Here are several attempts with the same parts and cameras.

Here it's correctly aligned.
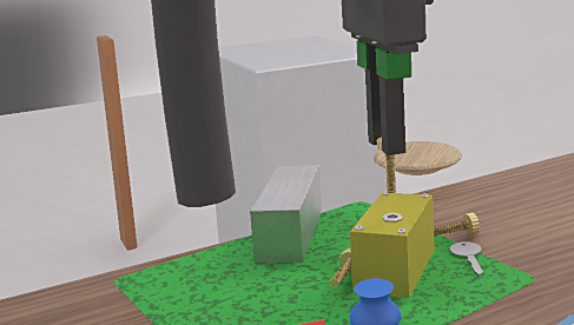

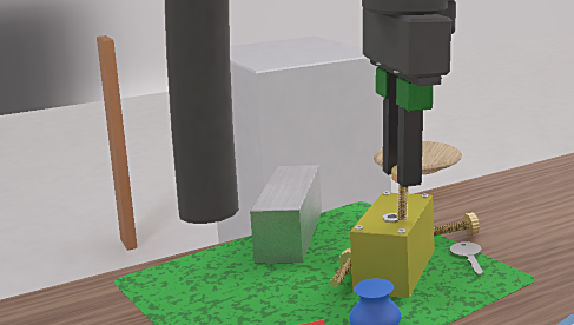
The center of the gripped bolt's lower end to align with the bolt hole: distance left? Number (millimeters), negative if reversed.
7
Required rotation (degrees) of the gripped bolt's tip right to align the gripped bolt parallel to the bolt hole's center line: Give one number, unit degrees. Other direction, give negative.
5
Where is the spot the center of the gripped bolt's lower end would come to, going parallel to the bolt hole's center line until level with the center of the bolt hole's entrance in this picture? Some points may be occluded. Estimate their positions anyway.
[401, 220]
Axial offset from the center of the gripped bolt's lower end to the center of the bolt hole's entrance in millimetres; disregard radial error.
1 mm

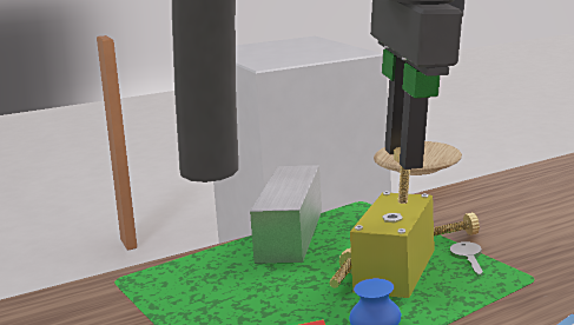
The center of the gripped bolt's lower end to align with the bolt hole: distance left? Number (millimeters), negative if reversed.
9
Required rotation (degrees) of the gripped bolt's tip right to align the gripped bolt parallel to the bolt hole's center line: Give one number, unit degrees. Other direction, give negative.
6
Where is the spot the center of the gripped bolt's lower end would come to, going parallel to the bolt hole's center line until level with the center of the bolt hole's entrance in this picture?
[403, 214]
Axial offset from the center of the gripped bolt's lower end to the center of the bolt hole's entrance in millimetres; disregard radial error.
11 mm

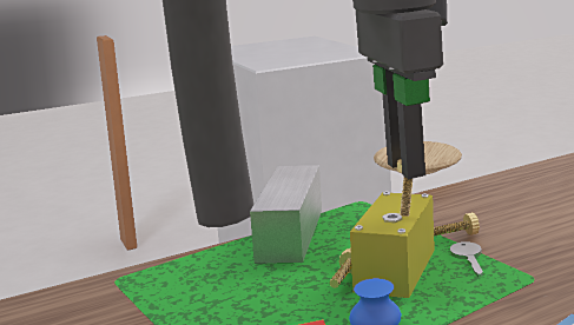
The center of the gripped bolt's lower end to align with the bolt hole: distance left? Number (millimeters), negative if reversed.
10
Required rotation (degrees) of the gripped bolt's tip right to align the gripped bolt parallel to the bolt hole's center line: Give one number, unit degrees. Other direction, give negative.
8
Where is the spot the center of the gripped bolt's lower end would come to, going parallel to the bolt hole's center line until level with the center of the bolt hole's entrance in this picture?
[404, 215]
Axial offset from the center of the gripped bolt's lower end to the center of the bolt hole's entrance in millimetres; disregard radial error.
1 mm

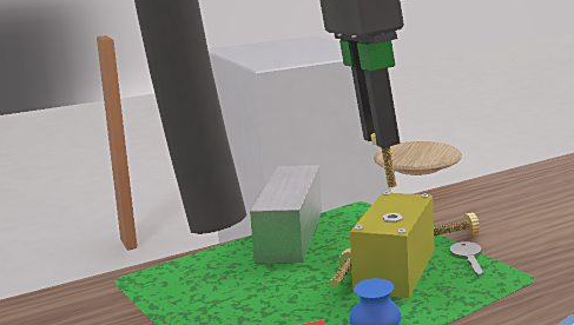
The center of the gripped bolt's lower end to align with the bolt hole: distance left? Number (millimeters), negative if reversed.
1
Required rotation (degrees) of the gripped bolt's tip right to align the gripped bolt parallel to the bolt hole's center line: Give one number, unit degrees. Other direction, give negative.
-7
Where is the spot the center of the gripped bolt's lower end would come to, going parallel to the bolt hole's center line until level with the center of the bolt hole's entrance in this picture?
[393, 217]
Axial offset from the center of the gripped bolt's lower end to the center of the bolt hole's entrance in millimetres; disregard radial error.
25 mm

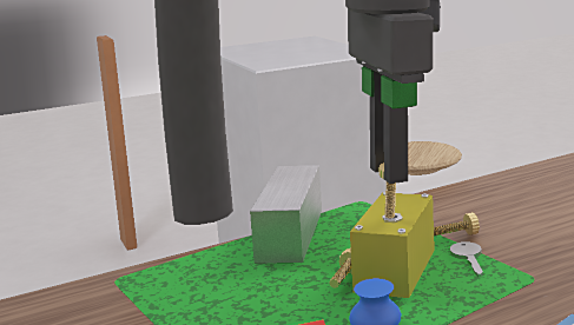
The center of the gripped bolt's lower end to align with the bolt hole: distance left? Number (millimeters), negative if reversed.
-2
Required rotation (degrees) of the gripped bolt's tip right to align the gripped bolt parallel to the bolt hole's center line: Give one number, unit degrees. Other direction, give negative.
4
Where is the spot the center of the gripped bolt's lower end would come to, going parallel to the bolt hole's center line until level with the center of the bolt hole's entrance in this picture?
[389, 216]
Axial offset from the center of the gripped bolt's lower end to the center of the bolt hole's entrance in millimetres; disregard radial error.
1 mm

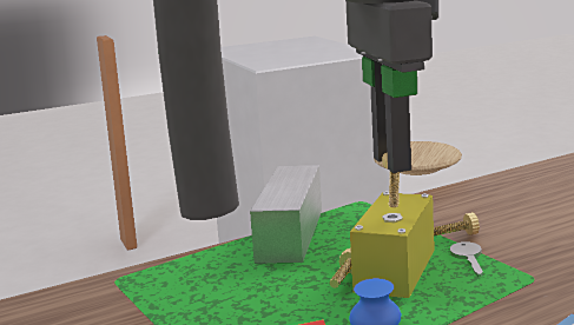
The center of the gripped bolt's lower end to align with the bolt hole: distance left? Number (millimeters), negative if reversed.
1
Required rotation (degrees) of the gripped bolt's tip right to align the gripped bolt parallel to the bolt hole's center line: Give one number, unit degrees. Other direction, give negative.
4
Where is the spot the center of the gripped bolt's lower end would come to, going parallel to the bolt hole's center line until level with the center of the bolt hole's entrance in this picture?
[394, 216]
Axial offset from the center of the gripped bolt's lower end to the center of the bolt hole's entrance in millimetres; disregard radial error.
9 mm

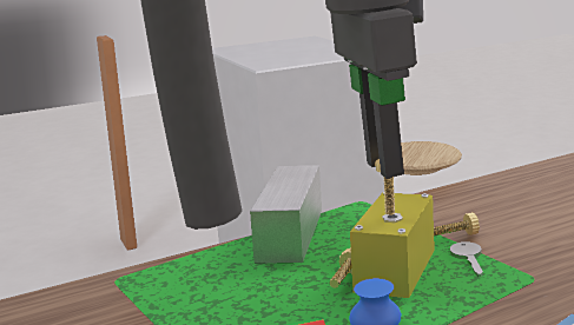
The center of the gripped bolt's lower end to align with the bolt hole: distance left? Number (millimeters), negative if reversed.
-2
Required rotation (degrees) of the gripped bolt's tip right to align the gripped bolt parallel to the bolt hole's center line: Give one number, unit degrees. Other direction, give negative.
0
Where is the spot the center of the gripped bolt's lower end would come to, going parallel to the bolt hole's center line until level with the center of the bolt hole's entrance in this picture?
[390, 216]
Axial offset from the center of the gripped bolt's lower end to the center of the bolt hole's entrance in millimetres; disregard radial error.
2 mm
